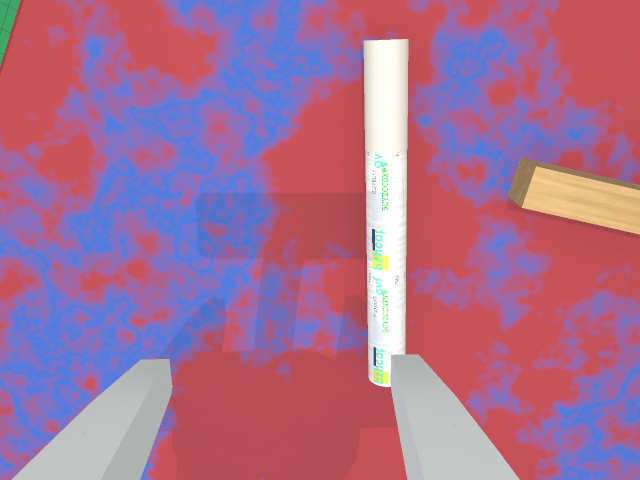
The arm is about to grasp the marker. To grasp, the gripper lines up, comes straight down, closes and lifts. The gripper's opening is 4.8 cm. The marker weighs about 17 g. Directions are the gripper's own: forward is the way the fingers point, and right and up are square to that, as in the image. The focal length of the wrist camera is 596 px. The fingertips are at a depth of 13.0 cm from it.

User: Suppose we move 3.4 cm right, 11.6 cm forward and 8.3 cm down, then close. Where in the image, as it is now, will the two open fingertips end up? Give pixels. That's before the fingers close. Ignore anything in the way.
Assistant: [326, 395] and [433, 393]

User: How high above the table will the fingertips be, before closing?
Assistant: 0.6 cm

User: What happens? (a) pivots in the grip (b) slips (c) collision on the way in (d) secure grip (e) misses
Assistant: e

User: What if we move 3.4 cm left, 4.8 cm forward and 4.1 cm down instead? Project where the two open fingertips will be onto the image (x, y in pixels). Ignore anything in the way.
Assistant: [111, 406] and [262, 403]
